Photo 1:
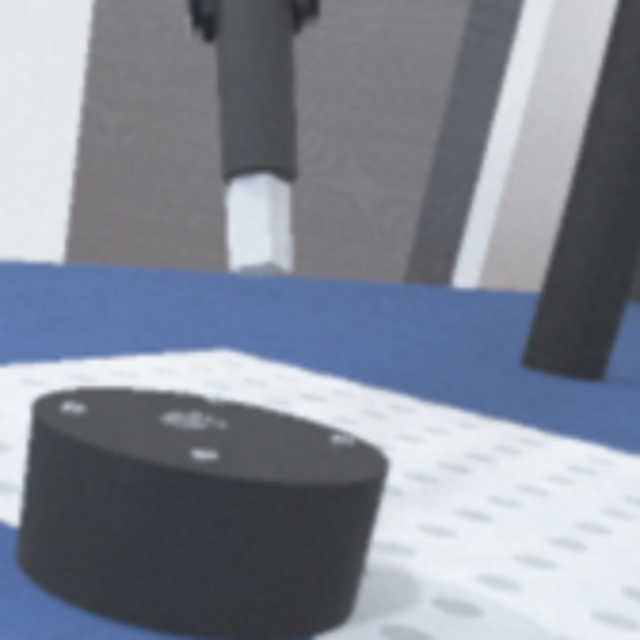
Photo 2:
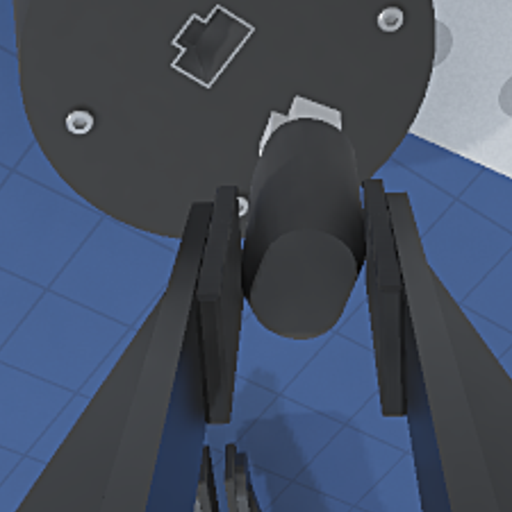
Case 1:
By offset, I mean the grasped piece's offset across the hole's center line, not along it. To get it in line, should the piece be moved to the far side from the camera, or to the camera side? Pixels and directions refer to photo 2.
To the camera side, 4 mm.
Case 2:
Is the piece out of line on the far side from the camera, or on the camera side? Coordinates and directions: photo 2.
On the far side from the camera, 4 mm.
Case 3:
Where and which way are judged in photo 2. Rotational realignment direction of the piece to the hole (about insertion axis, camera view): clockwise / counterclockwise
clockwise
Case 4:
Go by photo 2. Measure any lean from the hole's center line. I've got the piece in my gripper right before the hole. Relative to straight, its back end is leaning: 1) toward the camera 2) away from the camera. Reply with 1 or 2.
1
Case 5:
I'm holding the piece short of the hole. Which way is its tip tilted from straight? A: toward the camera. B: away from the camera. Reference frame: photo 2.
B
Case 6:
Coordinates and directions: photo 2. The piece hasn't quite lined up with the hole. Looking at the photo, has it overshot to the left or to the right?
It has overshot to the right.
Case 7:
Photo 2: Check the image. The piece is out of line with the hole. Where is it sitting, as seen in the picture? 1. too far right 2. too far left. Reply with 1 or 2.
1
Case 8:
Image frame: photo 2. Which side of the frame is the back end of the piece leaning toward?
Left
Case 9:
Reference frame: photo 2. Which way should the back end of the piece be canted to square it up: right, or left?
It should be canted right.
